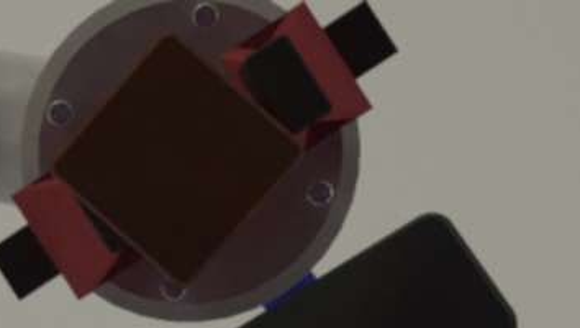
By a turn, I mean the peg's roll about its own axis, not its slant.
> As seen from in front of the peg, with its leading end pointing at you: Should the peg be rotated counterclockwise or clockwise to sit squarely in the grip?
clockwise
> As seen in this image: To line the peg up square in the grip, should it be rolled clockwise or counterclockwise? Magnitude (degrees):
15.4 degrees clockwise
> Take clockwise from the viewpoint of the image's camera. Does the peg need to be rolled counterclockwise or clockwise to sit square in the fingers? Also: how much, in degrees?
15.4 degrees clockwise
